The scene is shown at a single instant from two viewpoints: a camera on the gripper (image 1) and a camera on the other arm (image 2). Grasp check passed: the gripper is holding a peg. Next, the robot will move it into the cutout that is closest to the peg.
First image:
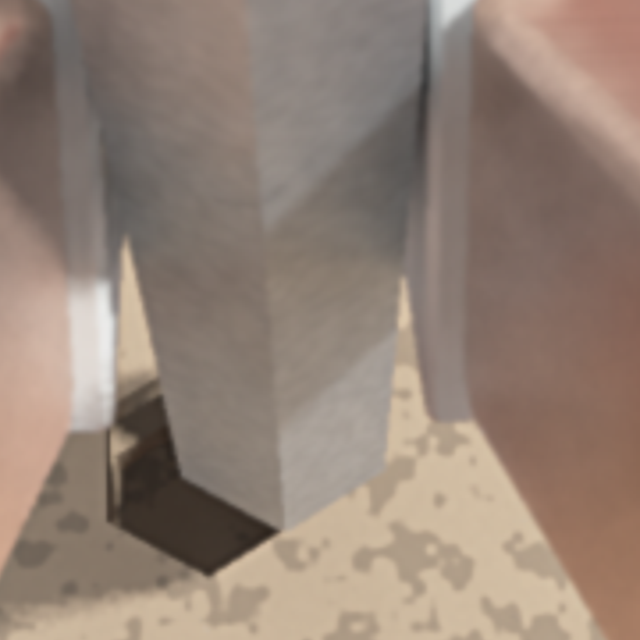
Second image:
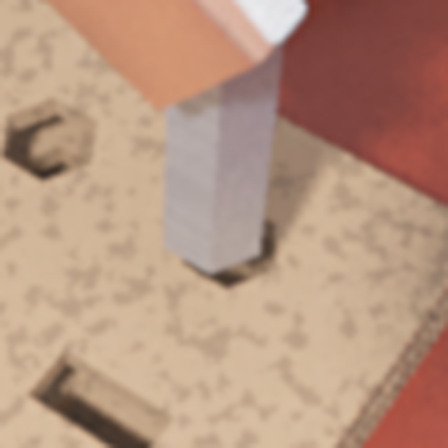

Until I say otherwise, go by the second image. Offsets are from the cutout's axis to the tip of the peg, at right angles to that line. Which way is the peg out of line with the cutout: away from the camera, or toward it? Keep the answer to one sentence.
It is out of line toward the camera.

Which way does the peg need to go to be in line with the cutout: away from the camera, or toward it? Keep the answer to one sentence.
It needs to go away from the camera.

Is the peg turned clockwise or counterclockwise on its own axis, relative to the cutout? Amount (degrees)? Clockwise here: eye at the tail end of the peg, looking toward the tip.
0°

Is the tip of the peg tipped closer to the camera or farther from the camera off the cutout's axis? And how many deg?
Closer, 2°

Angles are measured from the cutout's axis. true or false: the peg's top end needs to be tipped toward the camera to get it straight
true
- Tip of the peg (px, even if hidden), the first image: [281, 419]
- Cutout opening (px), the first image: [206, 460]
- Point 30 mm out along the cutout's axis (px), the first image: [197, 336]
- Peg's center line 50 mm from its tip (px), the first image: [264, 170]
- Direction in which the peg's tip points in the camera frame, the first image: [0.05, 0.47, 0.88]
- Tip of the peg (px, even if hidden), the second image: [213, 232]
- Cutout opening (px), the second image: [230, 244]
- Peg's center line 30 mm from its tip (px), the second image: [221, 102]
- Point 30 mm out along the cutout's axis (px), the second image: [240, 129]
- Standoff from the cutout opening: 10.4 mm
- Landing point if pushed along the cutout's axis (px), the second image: [210, 268]
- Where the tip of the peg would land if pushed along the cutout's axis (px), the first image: [280, 458]

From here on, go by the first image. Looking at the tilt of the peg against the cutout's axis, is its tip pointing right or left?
Right

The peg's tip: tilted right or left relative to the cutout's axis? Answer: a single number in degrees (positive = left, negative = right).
-2
